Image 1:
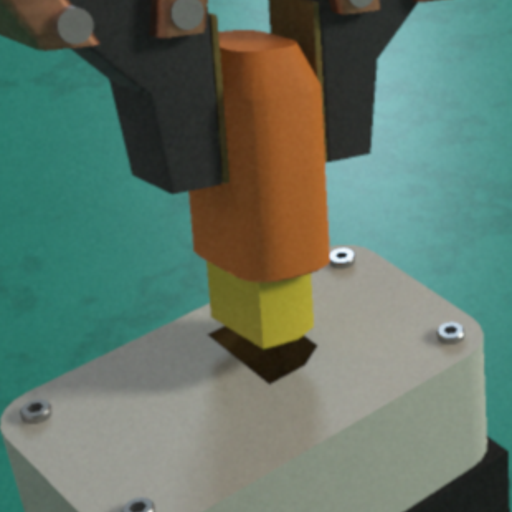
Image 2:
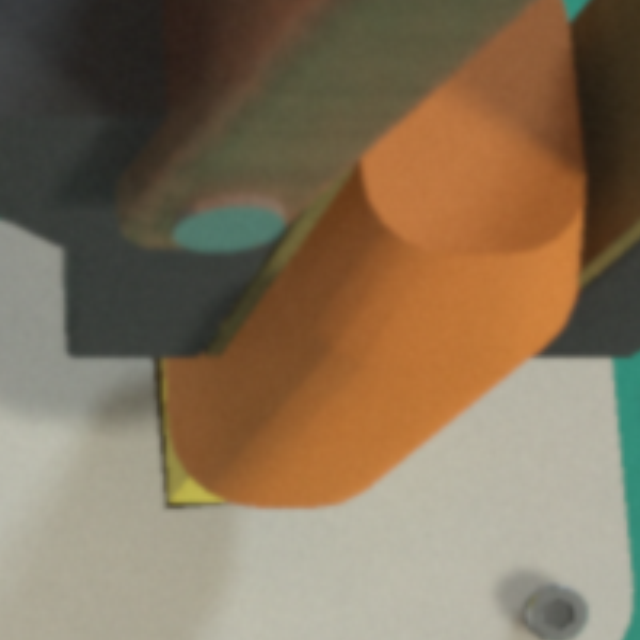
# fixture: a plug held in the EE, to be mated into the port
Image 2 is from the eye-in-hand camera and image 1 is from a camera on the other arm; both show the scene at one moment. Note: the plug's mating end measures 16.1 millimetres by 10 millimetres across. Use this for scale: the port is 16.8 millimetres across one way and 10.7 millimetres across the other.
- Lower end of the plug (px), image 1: (266, 325)
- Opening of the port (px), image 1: (267, 343)
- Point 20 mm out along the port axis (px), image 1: (251, 237)
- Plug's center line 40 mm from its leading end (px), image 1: (248, 67)
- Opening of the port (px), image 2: (228, 392)
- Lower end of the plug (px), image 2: (231, 397)
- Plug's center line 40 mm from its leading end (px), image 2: (434, 135)
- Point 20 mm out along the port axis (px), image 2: (252, 355)
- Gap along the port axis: 4.1 mm
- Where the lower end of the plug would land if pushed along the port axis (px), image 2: (227, 403)
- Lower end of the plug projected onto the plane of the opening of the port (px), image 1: (269, 346)
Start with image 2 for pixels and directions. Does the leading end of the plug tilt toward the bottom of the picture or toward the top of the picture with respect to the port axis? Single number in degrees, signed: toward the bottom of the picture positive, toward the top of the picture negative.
12
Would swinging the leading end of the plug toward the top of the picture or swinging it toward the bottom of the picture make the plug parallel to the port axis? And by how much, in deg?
Up, 12°
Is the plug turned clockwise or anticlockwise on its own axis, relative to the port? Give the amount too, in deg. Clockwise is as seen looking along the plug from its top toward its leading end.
Clockwise, 4°
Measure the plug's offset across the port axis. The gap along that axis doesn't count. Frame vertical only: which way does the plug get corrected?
Toward the top
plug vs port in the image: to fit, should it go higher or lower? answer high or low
high
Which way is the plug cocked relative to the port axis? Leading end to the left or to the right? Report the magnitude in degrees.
Left, 10°
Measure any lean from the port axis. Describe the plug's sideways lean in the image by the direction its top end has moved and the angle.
Right, 10°
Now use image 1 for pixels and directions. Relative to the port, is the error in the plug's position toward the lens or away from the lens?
Toward the lens
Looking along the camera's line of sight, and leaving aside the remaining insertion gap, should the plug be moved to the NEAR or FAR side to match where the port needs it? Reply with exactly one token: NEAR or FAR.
FAR
